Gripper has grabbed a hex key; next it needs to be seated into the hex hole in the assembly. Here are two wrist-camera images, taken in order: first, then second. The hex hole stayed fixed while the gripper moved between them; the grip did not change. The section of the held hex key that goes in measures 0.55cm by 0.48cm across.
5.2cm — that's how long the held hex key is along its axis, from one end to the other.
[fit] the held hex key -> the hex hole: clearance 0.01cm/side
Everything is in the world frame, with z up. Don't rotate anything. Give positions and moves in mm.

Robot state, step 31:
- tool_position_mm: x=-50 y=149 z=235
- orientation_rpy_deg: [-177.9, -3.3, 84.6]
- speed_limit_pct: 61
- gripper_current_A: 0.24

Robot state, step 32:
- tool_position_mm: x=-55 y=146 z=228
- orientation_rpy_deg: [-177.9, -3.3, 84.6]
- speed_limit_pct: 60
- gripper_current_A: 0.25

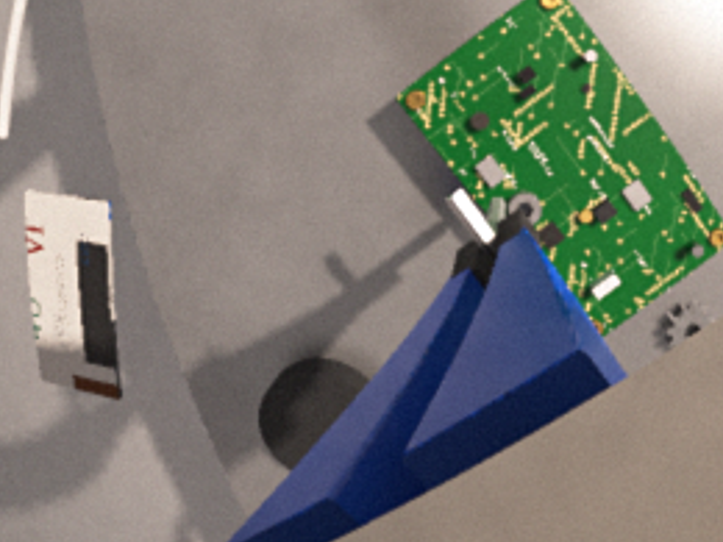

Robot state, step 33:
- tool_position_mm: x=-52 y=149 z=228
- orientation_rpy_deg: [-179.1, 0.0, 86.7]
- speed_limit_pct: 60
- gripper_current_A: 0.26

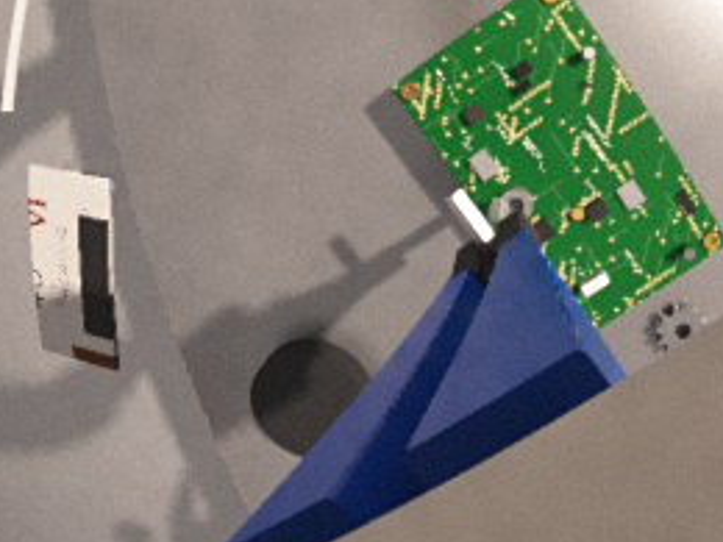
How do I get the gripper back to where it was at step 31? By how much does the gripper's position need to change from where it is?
x=2 y=0 z=7
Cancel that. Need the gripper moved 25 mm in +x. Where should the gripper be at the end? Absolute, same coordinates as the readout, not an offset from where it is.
x=-27 y=149 z=228
